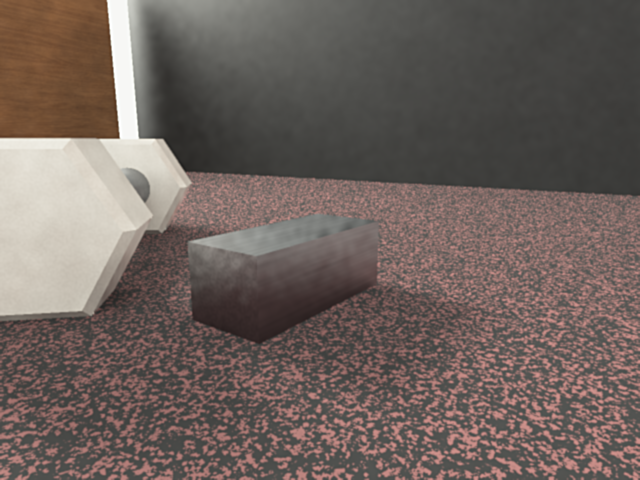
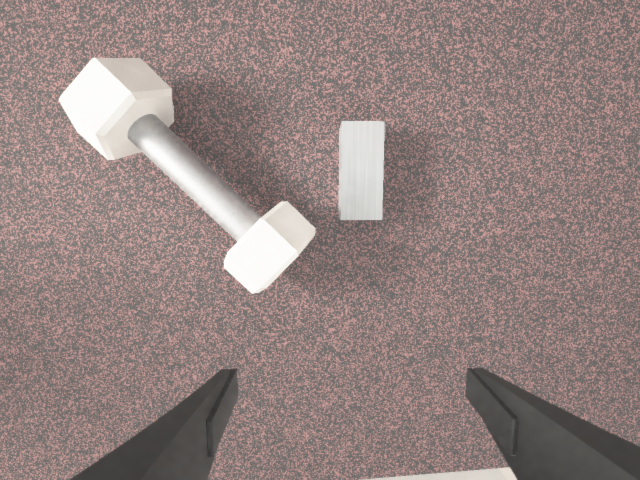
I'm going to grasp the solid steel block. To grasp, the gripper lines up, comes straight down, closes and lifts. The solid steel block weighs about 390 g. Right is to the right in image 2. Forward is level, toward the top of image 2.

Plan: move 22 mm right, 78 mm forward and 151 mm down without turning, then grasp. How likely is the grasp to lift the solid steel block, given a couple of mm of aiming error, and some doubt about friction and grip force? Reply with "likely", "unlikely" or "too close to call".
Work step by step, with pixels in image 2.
Open fingertips: [315, 168] and [407, 168]
Their height above the table: 10 mm
Way in: clear.
The fingers overlap it by 15 mm from their tips.
Width at the pads: 28 mm
Once gripped, the pads press on it head-on.
Weight: about 390 g
Center of mass: [359, 173], 4 mm horizontally from the middle of where it's gripped
The pads can hold that.
Answer: likely

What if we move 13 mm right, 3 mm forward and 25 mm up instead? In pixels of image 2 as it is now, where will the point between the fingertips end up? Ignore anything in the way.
[420, 432]

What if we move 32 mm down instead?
[343, 337]

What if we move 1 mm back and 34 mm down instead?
[343, 337]

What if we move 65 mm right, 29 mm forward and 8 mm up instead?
[604, 296]

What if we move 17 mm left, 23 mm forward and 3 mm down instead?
[296, 305]

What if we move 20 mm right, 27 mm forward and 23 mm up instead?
[456, 325]

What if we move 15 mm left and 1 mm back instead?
[301, 384]

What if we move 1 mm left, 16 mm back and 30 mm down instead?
[341, 377]
